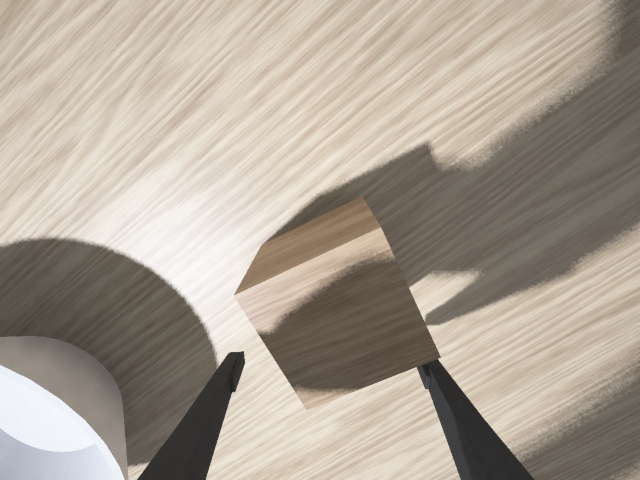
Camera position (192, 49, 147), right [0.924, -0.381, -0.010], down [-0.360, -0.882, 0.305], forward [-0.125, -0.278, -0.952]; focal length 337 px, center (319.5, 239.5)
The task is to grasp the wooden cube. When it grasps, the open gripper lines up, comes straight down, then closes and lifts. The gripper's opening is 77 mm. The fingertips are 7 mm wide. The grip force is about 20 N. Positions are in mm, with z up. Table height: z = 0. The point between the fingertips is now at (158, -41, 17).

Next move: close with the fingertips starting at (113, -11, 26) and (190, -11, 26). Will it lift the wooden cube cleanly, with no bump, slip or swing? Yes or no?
No
